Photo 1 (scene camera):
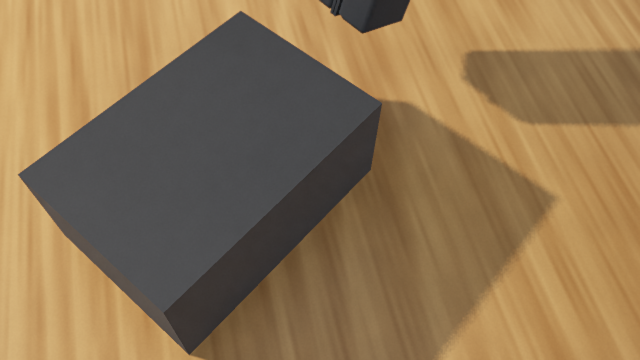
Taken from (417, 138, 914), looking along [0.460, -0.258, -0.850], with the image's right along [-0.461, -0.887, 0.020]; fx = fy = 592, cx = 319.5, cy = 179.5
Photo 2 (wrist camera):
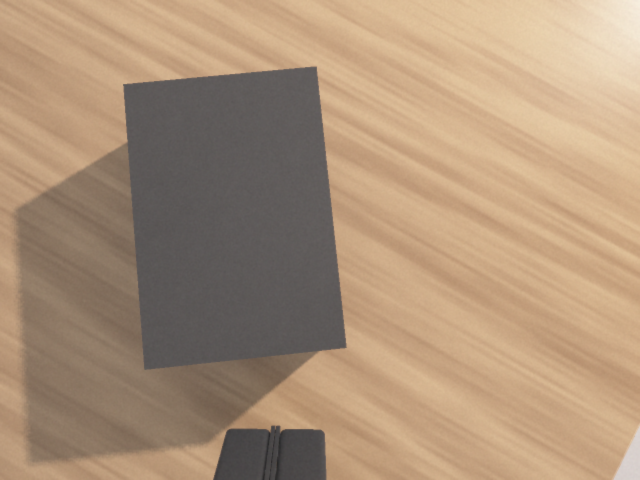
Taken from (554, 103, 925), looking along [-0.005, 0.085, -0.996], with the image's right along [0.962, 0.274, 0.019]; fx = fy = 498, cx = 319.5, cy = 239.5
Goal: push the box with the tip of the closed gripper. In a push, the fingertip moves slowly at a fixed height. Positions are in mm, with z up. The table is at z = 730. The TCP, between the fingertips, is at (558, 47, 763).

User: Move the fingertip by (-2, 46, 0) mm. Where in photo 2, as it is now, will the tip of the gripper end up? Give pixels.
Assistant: (309, 312)

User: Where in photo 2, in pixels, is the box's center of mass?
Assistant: (241, 221)

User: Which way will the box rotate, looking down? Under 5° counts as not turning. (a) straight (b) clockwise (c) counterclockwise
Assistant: c
